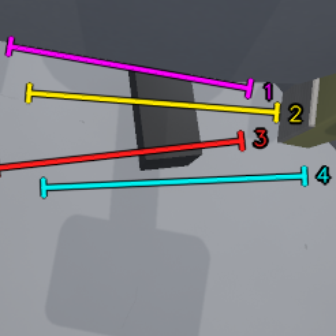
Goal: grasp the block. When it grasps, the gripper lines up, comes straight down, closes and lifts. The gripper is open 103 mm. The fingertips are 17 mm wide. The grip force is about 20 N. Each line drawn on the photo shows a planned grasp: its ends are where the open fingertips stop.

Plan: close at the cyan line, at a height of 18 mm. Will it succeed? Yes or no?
No
